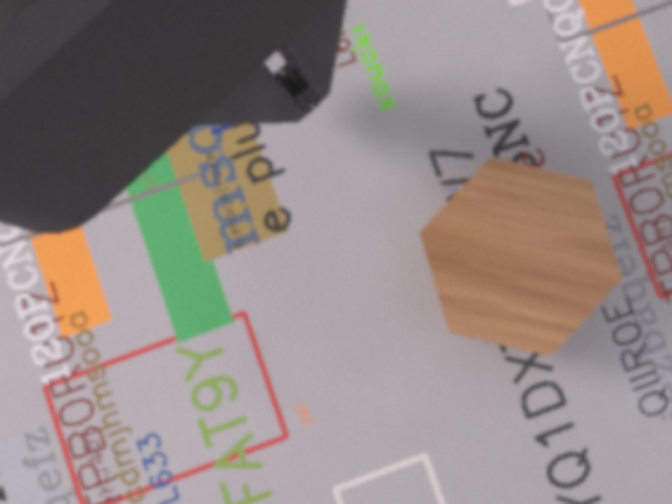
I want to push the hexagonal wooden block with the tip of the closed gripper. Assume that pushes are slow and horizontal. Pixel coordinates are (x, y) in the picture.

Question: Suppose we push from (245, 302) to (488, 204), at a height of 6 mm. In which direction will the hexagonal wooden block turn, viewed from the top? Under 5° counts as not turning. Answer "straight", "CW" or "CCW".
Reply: CW
